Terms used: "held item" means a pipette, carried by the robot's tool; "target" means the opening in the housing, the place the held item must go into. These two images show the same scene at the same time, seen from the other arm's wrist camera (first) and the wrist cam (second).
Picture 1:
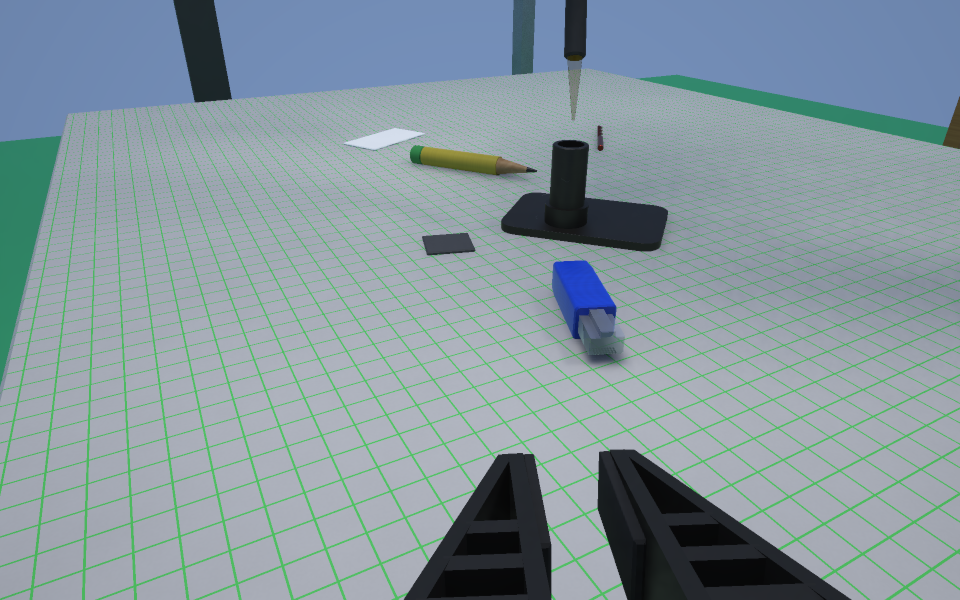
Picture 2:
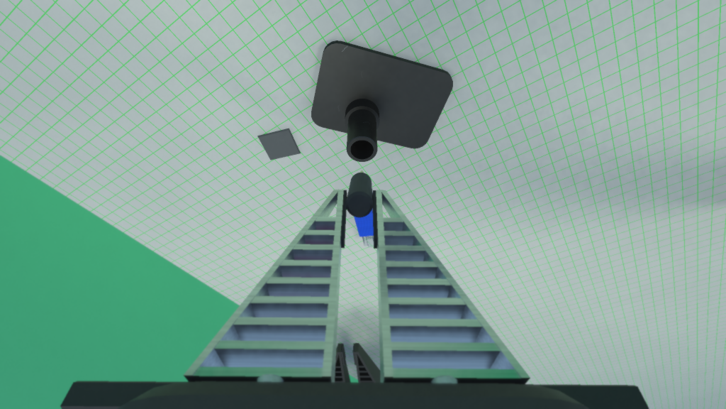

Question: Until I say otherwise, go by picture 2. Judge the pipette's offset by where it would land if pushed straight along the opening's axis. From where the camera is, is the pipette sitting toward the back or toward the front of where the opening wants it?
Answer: back

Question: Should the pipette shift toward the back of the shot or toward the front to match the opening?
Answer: Toward the front

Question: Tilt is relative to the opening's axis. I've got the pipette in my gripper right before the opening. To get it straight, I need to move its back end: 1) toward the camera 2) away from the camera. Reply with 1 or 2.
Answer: 2
